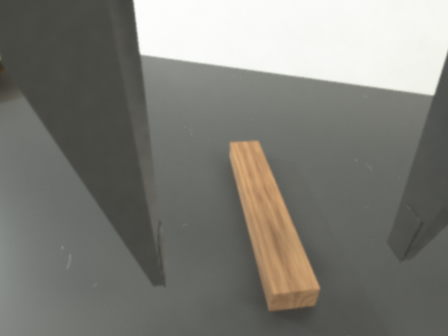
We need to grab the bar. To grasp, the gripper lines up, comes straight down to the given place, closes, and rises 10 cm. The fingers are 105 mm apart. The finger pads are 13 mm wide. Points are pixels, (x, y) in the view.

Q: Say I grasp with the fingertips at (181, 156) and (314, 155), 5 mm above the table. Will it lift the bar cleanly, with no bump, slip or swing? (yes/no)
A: yes
